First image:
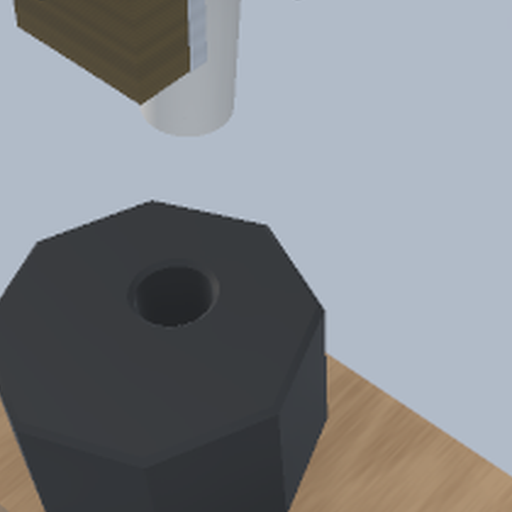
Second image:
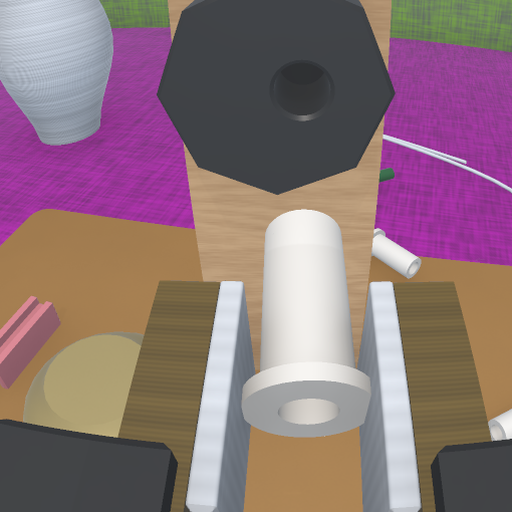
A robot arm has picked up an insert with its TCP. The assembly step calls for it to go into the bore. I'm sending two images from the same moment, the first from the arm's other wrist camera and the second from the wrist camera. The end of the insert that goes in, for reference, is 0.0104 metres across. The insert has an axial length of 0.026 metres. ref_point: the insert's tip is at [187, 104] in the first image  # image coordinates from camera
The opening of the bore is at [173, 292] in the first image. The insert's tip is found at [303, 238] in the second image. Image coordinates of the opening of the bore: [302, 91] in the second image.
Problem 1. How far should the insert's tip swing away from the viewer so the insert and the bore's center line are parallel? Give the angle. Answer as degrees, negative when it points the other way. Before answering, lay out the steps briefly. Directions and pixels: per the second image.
Tip at [303, 238]
20 mm back along its center line: [307, 366]
If it were straight, that would be at [301, 352]
The difference has a component of 14.8 px away from the viewer
At about 5.73 px/mm, that's 14.8 / 5.73 = 2.6 mm
Its back end leans asin(2.6 / 20) = 7° that way, so its tip points toward the viewer
=> 7
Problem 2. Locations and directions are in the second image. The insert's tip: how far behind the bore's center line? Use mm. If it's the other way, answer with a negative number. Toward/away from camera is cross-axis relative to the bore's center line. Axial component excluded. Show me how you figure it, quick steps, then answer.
The second image: tip at [303, 238], bore at [302, 91]
The first image: tip at [187, 104], bore at [173, 292]
Let g be the gap along the axis, d the offset away from the second image's camera, and s the offset to the right in the second image
s ≈ 0.5 mm
In the second image it looks 19.7 mm out along the axis: 0.35 g + 0.94 d - 0.01 s = 19.7
In the first image it looks 20.3 mm out along the axis: 0.68 g - 0.59 d + 0.44 s = 20.3
Solving: g = 36.1 mm, d = 7.5 mm
=> 7.5
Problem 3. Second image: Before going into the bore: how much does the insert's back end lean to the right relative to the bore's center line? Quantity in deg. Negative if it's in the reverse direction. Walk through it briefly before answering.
Tip at [303, 238]
20 mm back along its center line: [307, 366]
If it were straight, that would be at [301, 352]
The difference has a component of 6.7 px to the right
At about 9.32 px/mm, that's 6.7 / 9.32 = 0.7 mm
Its back end leans asin(0.7 / 20) = 2° that way, so its tip points to the left
=> 2
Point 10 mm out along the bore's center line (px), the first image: [164, 240]
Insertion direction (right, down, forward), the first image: [0.05, 0.62, 0.78]
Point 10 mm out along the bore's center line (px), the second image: [301, 111]
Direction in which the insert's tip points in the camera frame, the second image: [0.01, -0.65, 0.76]
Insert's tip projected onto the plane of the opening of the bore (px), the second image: [304, 126]
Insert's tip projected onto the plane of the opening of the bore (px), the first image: [214, 317]
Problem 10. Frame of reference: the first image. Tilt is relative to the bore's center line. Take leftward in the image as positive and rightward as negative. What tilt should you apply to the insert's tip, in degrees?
-6°
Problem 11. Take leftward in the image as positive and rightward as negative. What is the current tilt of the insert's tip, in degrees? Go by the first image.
6°
